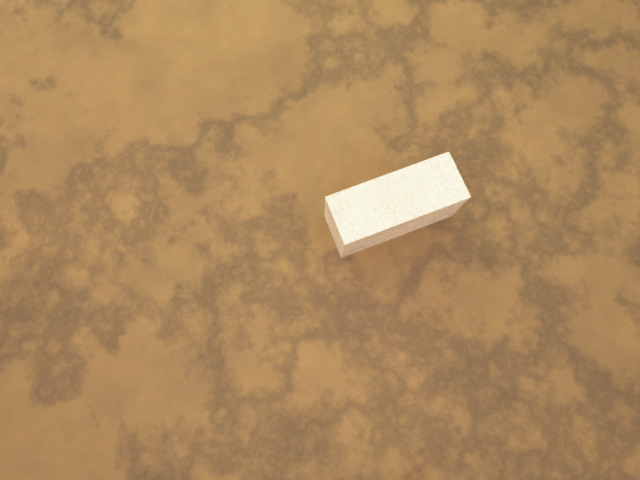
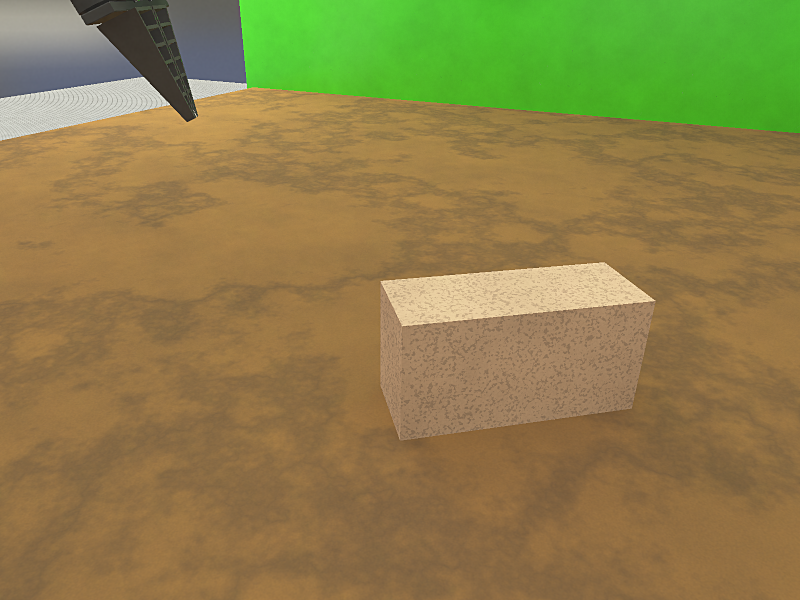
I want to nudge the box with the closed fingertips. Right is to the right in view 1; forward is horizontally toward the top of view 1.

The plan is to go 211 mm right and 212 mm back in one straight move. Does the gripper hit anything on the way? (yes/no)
no
